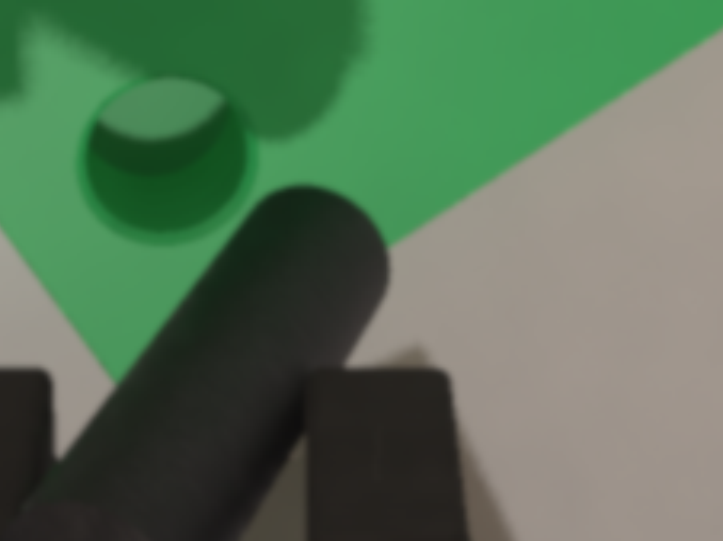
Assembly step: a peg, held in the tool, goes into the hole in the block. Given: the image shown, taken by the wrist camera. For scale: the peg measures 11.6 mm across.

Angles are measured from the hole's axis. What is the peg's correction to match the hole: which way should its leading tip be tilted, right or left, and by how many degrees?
Left, 26 degrees
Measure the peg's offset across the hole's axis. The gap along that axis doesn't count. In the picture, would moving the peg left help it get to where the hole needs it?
Yes
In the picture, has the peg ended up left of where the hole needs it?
No
